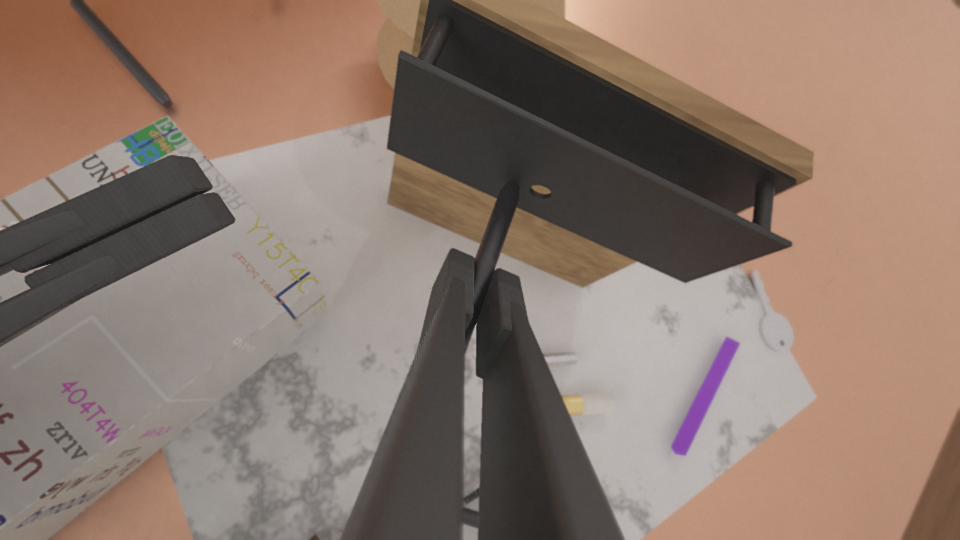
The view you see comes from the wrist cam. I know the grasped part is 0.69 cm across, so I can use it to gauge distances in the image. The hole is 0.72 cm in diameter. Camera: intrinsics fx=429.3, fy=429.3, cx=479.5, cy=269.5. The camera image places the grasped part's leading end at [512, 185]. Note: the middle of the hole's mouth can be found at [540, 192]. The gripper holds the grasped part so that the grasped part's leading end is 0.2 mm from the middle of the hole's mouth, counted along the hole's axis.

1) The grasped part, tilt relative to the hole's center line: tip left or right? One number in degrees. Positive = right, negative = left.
0
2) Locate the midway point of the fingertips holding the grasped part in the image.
[475, 283]
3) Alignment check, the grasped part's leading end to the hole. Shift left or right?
right
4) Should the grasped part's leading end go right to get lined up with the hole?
yes
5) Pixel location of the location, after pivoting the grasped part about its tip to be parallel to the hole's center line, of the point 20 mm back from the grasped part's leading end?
[494, 239]
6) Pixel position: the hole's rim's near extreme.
[542, 186]
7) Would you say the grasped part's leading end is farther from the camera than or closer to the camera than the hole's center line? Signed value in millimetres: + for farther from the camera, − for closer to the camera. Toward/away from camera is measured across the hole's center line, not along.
1.0
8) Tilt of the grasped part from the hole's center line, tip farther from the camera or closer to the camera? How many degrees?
2° closer
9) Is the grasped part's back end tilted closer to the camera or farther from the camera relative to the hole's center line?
farther
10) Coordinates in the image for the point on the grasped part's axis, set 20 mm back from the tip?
[493, 240]
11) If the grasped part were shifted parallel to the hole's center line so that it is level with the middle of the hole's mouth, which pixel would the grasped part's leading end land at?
[513, 185]
